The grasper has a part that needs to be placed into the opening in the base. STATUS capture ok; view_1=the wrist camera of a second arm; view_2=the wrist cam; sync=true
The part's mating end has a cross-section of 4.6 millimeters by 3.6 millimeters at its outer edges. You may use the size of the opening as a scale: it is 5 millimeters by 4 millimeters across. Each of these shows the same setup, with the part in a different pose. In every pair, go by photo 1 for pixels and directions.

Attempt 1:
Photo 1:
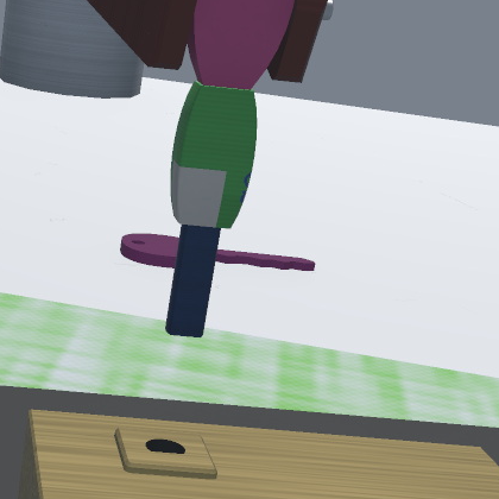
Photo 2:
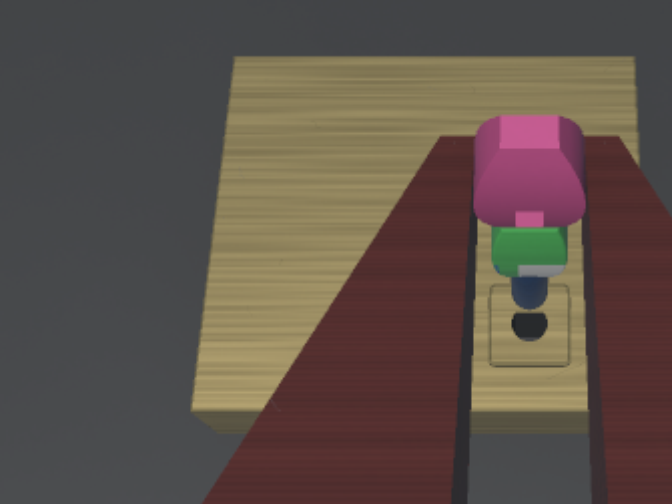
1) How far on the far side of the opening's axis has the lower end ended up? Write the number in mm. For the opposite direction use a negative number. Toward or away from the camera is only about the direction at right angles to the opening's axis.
0.0

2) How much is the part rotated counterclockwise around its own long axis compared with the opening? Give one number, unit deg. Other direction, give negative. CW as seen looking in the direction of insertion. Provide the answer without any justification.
0

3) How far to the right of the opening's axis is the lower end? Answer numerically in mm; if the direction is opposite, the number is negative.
0.0

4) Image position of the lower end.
(183, 332)

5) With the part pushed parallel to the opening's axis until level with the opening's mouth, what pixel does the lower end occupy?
(165, 447)

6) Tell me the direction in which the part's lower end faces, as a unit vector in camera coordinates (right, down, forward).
[-0.11, 0.94, 0.32]

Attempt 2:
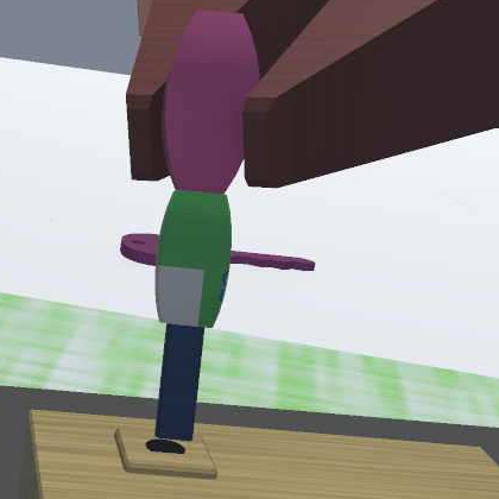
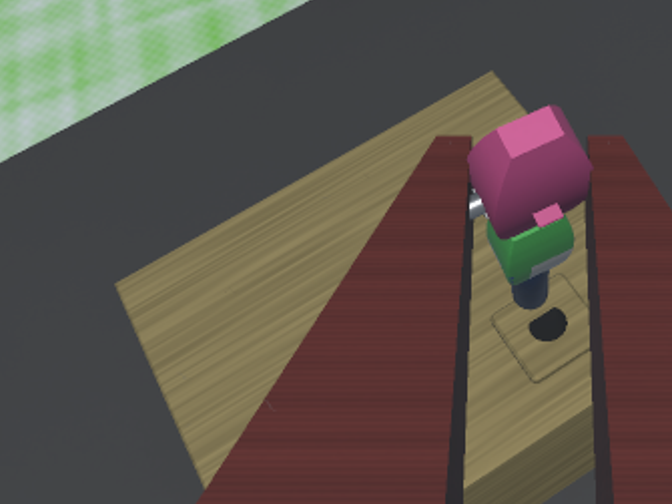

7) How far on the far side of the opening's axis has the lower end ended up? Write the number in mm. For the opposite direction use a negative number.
-3.4

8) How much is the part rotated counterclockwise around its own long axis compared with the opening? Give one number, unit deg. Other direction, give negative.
-7

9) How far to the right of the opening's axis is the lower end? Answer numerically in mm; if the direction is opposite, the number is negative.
0.8

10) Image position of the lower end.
(173, 438)

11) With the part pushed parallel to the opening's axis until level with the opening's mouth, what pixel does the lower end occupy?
(169, 459)

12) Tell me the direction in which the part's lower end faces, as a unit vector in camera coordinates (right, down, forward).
[-0.10, 0.99, 0.04]
